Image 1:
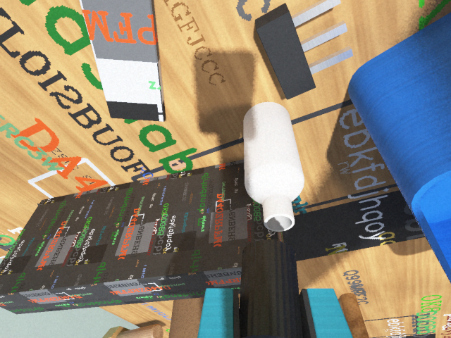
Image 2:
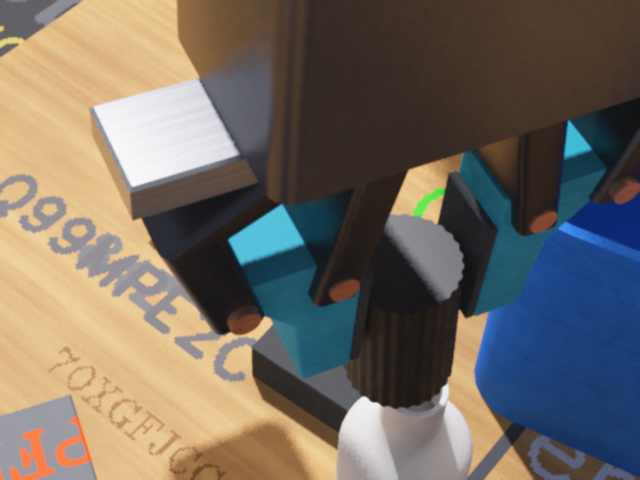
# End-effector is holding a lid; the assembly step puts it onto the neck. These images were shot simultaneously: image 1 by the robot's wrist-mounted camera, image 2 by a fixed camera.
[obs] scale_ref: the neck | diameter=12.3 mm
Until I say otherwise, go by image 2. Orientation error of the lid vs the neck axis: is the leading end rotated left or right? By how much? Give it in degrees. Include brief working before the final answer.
Leading end at (398, 360)
20 mm back along its center line: (400, 297)
If it were straight, that would be at (408, 294)
The difference has a component of 7.3 px left
At about 6.16 px/mm, that's 7.3 / 6.16 = 1.2 mm
Its rear end leans asin(1.2 / 20) = 3° that way, so its leading end points right
Answer: right, 3°
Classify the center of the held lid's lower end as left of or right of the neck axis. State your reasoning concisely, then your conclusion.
Leading end at (398, 360), neck at (416, 388)
Gap along the axis ≈ 13.6 mm
Pushed straight on, it lands at (391, 399)
Its miss has a component of 22.4 px left
Scale that way ≈ 5.41 px/mm
Offset = 22.4 / 5.41 = 4.1 mm
Answer: left
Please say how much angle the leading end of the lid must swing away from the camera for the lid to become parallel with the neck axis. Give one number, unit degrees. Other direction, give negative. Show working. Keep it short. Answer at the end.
Leading end at (398, 360)
20 mm back along its center line: (400, 297)
If it were straight, that would be at (408, 294)
The difference has a component of 3.4 px towards the camera
At about 5.0 px/mm, that's 3.4 / 5.0 = 0.7 mm
Its rear end leans asin(0.7 / 20) = 2° that way, so its leading end points away from the camera
Answer: -2
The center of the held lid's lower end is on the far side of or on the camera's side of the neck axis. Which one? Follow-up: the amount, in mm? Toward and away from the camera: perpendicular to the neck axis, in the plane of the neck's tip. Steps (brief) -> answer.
Image 2: leading end at (398, 360), neck at (416, 388)
Image 1: leading end at (268, 254), neck at (279, 223)
Let g be the gap along the axis, d the offset away from image 2's camera, and s the offset to the right in image 2
s ≈ -4.1 mm
In image 2 it looks 4.2 mm out along the axis: 0.52 g + 0.85 d + 0.01 s = 4.2
In image 1 it looks 10.7 mm out along the axis: 0.82 g - 0.38 d + 0.42 s = 10.7
Solving: g = 13.6 mm, d = -3.3 mm
Answer: camera's side, 3.3 mm
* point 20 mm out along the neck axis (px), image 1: (285, 270)
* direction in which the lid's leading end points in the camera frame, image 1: [0.10, -0.69, 0.72]
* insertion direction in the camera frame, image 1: [0.03, -0.70, 0.72]
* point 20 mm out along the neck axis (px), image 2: (427, 329)
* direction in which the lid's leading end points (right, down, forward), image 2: [0.04, 0.60, 0.80]
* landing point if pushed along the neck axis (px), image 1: (266, 223)
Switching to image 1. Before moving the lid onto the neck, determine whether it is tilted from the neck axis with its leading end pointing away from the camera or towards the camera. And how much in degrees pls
away, 1°
